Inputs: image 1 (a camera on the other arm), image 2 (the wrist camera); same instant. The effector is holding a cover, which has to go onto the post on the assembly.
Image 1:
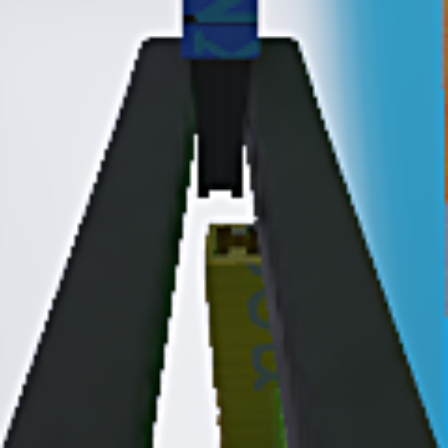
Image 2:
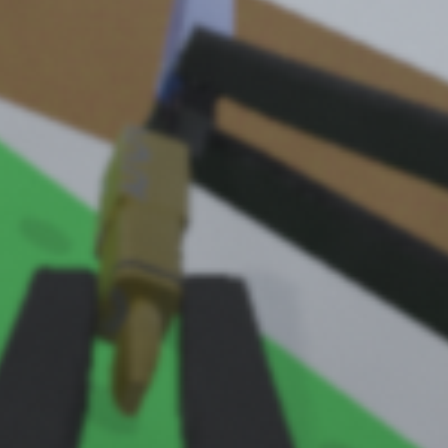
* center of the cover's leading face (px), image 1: (238, 240)
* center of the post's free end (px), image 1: (220, 183)
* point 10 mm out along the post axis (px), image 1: (220, 234)
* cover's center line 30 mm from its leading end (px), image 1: (249, 390)
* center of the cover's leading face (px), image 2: (144, 163)
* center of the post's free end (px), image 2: (189, 131)
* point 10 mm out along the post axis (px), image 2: (187, 150)
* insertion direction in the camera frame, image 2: [0.07, -0.18, 0.98]
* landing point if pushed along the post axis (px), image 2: (151, 131)
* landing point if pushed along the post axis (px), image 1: (238, 160)
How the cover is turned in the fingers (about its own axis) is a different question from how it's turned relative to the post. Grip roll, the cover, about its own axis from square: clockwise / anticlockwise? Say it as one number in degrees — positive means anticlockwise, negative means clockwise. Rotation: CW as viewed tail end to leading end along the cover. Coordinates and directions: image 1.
-18.8
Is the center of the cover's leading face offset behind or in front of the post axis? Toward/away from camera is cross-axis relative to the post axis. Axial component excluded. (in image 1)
behind
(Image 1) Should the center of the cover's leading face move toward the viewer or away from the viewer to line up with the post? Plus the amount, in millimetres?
toward, 6.0 mm
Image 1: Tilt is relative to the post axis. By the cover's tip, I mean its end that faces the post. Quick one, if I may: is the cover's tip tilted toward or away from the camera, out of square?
Away
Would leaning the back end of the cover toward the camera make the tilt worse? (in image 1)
Yes
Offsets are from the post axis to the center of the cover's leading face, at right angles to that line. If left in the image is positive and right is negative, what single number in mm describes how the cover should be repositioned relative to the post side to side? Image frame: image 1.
+3.1 mm
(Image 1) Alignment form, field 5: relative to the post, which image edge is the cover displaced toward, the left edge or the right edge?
Right edge
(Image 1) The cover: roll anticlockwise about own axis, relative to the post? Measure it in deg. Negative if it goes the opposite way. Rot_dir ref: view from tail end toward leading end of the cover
3.7
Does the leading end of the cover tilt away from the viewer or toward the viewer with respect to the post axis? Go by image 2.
toward
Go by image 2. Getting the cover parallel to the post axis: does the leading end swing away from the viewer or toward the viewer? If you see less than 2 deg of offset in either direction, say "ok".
away
